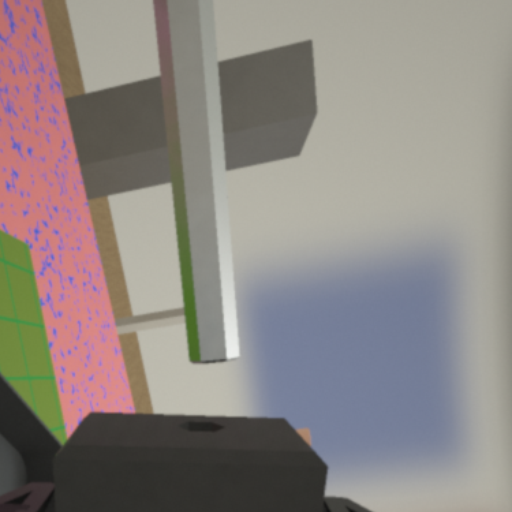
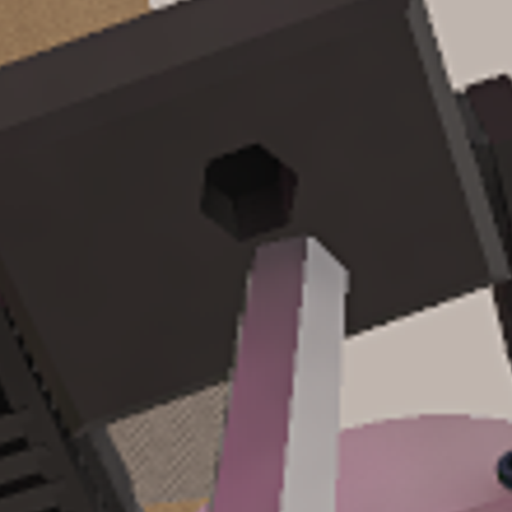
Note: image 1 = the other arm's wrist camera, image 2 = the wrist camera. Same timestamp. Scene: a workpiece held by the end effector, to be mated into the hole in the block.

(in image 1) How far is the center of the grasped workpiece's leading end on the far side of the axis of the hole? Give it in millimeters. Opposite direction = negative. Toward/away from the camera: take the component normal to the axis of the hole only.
-3
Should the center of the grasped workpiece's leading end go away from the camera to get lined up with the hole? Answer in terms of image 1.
Yes
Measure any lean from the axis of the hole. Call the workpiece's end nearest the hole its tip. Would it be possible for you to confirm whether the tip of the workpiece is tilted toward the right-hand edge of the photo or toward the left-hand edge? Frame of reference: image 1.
It is tilted toward the right-hand edge.
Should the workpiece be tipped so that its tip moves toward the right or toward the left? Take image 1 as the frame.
Its tip should move toward the left.
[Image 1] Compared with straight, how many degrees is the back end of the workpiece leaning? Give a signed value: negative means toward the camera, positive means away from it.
+3°
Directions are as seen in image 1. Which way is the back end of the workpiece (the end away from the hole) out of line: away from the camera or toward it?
Away from the camera
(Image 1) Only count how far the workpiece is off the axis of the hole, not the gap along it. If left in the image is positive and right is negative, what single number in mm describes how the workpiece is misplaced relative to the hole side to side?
-1 mm
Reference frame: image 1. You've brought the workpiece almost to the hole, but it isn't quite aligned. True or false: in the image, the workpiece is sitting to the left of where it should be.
False
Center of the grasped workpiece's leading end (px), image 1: (214,361)
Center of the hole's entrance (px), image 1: (201,426)
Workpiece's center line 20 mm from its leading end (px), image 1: (200,198)
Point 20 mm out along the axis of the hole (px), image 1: (207,280)
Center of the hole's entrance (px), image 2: (248,193)
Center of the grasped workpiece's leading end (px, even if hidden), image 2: (295,280)
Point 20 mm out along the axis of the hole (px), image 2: (277,315)
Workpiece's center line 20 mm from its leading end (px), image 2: (279,420)
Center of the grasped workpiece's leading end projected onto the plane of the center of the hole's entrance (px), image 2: (280,223)
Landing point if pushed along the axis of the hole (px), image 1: (211,431)
